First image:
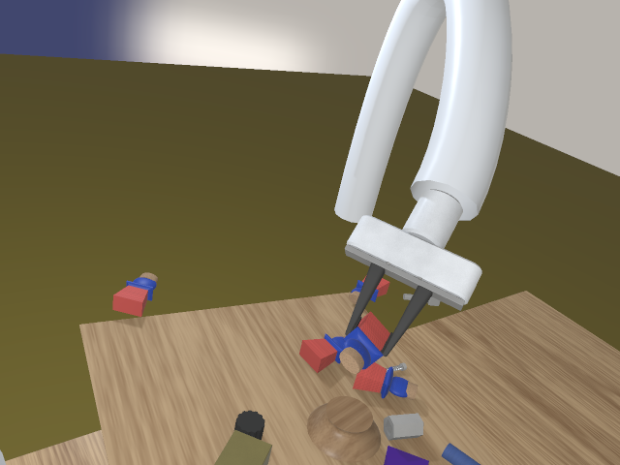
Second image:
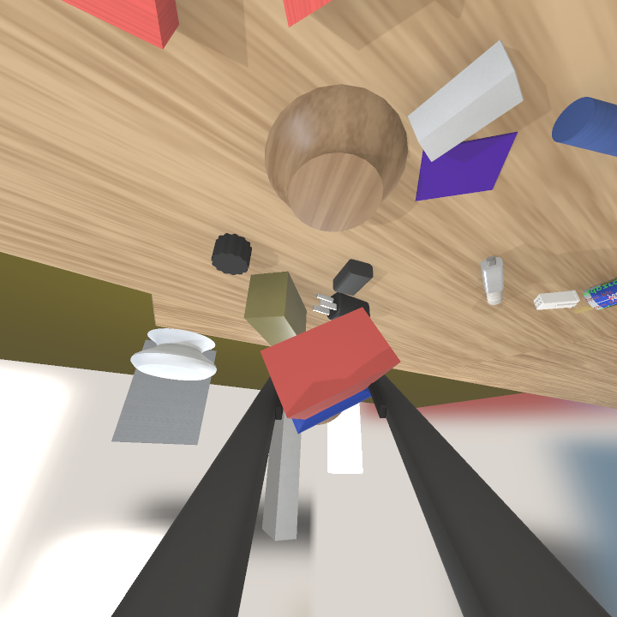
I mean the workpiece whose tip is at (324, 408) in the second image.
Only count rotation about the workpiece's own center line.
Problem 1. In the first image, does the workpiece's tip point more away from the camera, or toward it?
Toward
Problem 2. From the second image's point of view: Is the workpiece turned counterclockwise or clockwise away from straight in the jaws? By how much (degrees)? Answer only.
Counterclockwise, 25°
